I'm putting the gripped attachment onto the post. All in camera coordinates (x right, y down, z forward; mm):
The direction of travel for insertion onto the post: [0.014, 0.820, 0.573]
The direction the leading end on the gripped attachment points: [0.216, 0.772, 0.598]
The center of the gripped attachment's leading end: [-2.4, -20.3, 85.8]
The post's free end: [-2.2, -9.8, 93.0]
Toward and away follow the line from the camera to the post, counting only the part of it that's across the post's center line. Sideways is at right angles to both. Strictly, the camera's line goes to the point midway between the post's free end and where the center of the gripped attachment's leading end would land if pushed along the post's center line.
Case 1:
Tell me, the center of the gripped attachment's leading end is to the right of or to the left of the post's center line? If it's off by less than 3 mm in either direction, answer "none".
none
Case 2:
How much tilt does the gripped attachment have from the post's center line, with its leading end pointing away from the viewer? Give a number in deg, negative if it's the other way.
2
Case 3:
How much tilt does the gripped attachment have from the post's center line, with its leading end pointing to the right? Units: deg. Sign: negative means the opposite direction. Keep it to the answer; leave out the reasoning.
12
